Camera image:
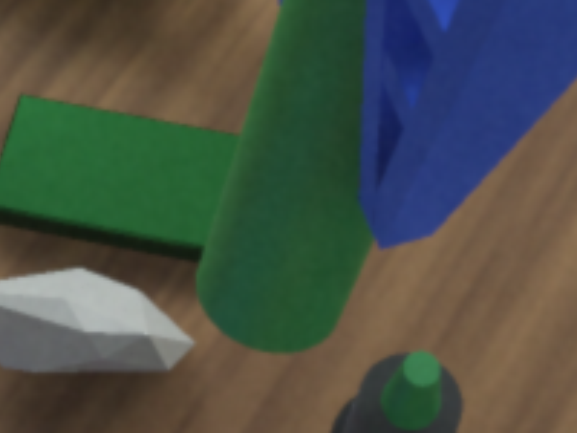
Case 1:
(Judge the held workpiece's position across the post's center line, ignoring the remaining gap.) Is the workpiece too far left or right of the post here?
left

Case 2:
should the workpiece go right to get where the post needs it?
yes

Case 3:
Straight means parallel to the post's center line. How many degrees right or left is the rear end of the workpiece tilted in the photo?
8° right.

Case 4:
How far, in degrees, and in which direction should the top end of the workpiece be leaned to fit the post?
8° to the left

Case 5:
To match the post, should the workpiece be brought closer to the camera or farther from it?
Closer

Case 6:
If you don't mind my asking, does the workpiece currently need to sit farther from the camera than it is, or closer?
closer

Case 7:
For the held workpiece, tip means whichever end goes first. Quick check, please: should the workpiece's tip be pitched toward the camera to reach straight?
No

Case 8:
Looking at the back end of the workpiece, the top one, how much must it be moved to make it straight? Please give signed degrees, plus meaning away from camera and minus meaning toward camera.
-16°
